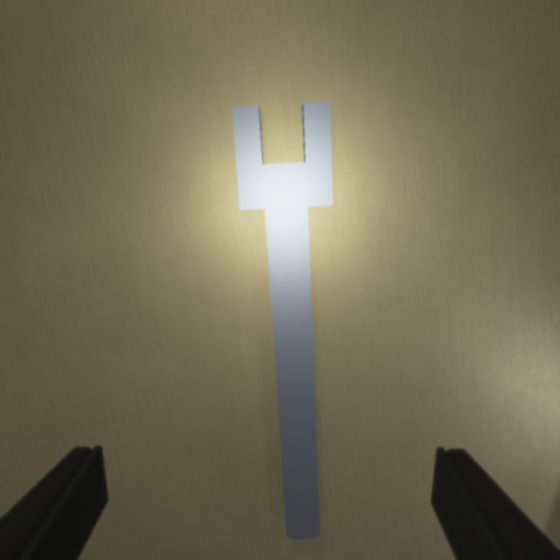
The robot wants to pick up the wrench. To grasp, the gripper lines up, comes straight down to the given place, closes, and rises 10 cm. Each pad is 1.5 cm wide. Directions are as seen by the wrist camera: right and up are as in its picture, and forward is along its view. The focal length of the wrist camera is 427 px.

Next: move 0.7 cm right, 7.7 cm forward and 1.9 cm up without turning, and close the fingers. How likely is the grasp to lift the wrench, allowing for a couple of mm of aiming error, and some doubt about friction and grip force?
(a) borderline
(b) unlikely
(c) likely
a

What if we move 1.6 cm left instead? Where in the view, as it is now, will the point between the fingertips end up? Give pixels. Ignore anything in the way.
(198, 473)

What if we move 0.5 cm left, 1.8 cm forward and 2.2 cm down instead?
(253, 524)

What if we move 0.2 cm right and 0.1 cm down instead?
(278, 479)

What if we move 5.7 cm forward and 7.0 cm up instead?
(273, 205)

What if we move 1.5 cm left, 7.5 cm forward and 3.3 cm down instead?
(235, 470)

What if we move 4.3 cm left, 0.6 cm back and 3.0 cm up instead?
(63, 341)

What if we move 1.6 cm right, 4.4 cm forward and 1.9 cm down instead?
(321, 470)

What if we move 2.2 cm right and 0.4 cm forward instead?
(363, 465)
